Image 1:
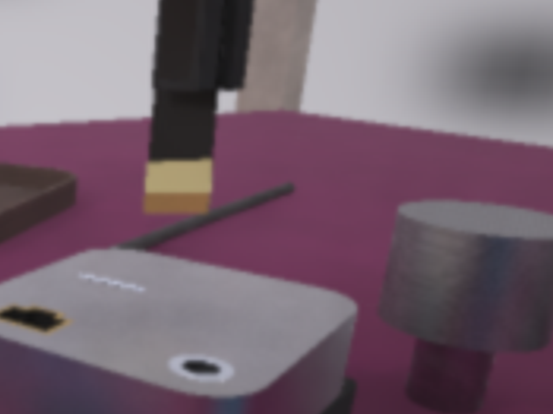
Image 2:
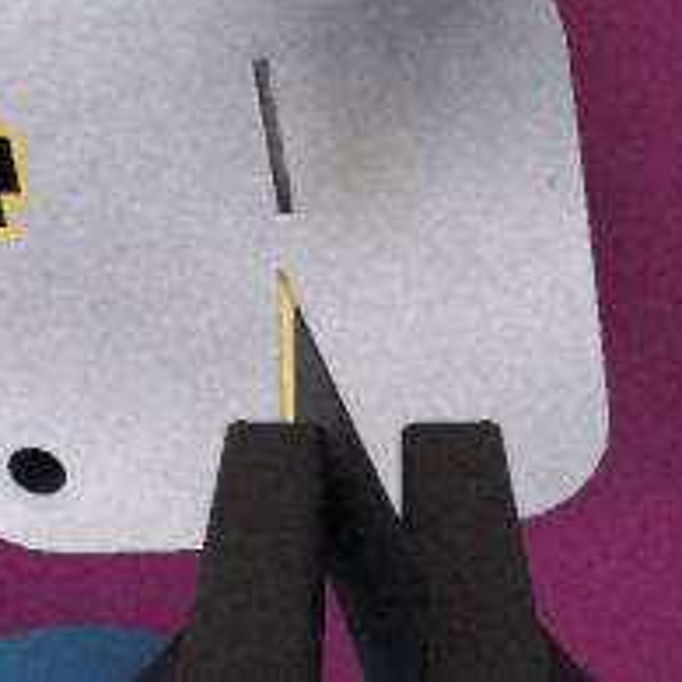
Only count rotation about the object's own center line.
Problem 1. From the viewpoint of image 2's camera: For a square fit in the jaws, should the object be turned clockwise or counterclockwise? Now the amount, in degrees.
clockwise, 1°
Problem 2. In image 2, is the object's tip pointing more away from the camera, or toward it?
away
